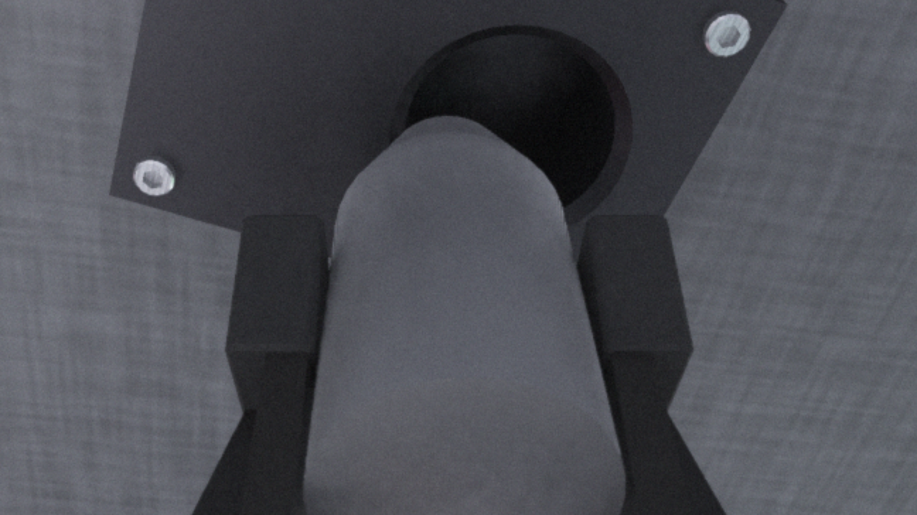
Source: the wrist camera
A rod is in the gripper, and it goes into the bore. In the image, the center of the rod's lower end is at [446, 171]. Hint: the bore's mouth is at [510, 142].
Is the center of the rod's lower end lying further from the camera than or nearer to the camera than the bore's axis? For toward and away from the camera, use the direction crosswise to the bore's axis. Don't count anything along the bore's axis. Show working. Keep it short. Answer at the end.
Tip at [446, 171], bore at [510, 142]
Gap along the axis ≈ 0.4 mm
Pushed straight in, it lands at [446, 170]
Its miss has a component of 19.5 px further from the camera
Scale that way ≈ 6.6 px/mm
Offset = 19.5 / 6.6 = 3.0 mm
So: Further
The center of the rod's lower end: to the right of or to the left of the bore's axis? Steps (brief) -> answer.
Tip at [446, 171], bore at [510, 142]
Gap along the axis ≈ 0.4 mm
Pushed straight in, it lands at [446, 170]
Its miss has a component of 67.2 px to the left
Scale that way ≈ 7.46 px/mm
Offset = 67.2 / 7.46 = 9.0 mm
So: Left
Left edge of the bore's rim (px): [405, 155]
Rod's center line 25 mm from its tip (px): [452, 277]
